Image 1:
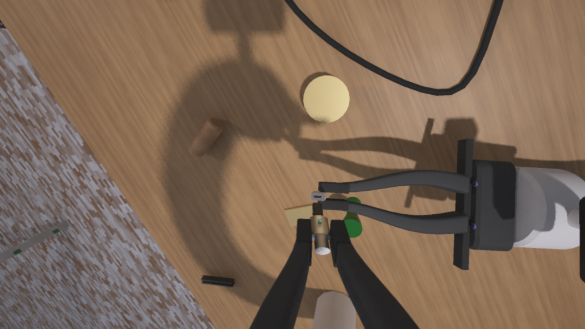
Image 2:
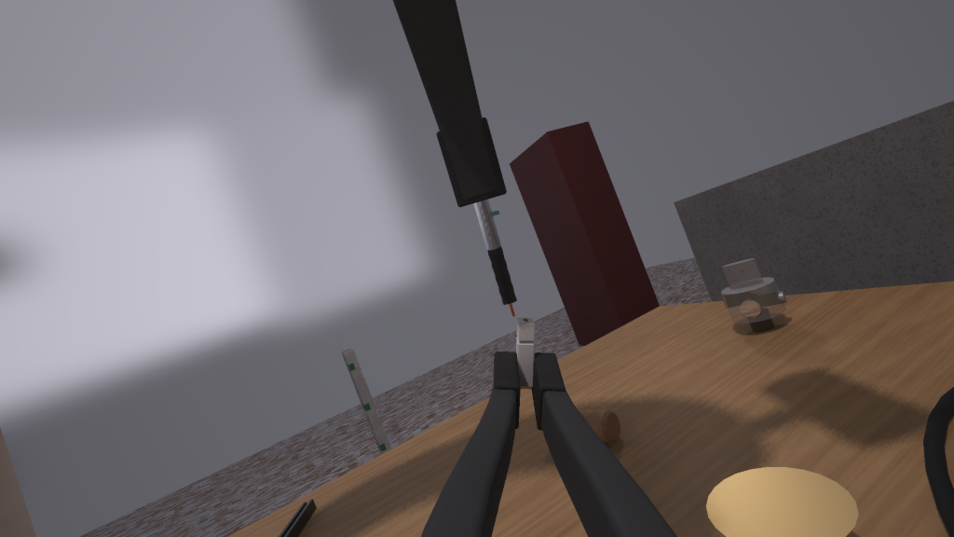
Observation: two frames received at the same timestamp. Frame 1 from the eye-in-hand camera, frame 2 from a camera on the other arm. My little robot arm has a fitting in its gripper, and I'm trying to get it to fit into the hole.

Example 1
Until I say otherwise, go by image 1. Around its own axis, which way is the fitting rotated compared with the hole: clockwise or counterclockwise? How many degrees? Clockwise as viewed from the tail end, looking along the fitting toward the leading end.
Hard to tell from this view: somewhere between 5.0 degrees clockwise and 26.0 degrees counterclockwise. A closer look or another angle would help.
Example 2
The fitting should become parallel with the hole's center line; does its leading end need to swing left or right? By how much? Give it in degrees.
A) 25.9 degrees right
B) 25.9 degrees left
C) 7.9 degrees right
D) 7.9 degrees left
C
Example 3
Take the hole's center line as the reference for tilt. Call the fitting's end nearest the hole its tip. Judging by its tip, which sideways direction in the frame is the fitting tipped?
Left
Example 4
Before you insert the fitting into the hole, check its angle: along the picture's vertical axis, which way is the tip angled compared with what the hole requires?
Up
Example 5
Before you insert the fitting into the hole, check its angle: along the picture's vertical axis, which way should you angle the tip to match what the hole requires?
Down
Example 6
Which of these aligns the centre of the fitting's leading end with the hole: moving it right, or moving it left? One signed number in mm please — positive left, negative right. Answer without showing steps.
-0.6
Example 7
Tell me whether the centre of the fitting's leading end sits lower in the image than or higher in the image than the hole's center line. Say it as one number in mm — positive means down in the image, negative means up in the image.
4.5
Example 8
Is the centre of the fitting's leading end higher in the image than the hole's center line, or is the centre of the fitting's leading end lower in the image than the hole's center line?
lower
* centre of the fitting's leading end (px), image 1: (316, 202)
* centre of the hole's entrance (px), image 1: (317, 196)
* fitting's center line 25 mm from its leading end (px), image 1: (318, 218)
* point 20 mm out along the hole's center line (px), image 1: (315, 199)
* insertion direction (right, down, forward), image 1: [0.18, 0.04, 0.98]
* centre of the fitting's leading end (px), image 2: (513, 314)
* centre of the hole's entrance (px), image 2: (525, 320)
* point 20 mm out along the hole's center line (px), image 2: (527, 264)
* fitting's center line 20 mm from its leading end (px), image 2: (498, 262)
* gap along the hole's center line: 2.0 mm
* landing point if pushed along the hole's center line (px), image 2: (513, 319)
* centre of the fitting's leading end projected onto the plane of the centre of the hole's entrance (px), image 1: (316, 202)
